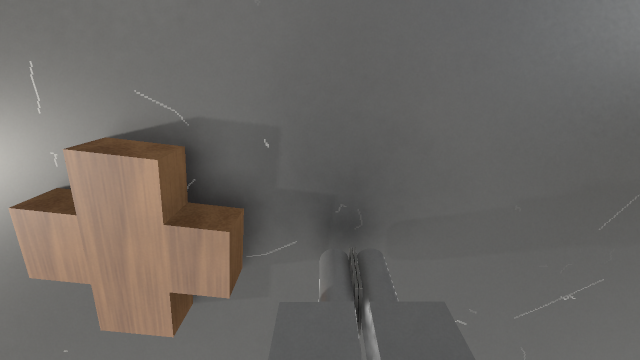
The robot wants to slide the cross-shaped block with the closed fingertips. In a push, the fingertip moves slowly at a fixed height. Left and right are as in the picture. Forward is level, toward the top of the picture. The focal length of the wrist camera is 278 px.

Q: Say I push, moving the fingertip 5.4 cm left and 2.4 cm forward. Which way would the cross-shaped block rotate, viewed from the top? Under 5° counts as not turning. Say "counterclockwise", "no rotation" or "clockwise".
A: counterclockwise
